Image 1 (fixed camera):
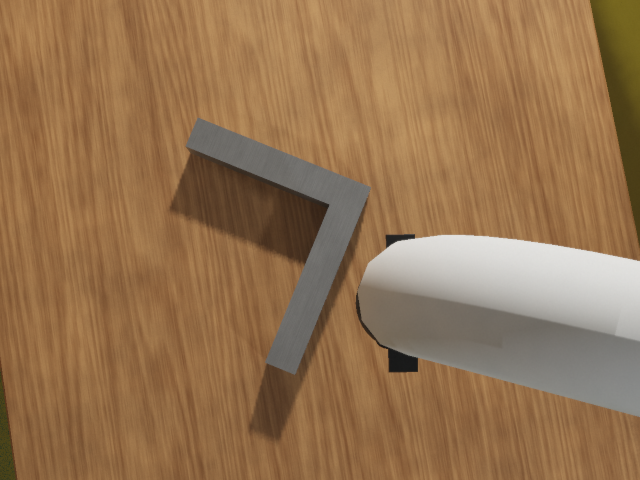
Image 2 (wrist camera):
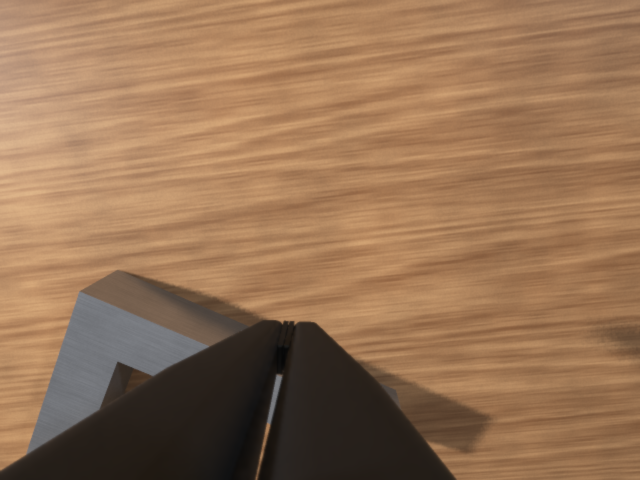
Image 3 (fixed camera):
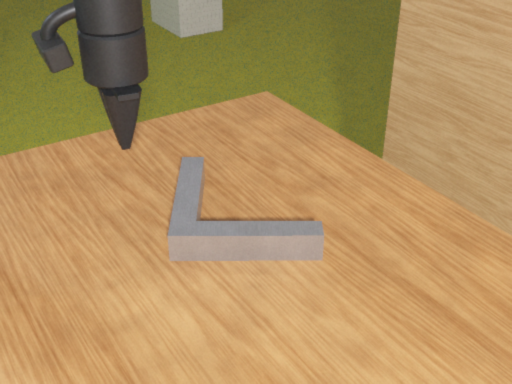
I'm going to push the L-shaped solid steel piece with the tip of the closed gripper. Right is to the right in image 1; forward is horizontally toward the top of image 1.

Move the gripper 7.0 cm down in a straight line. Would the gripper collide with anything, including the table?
No
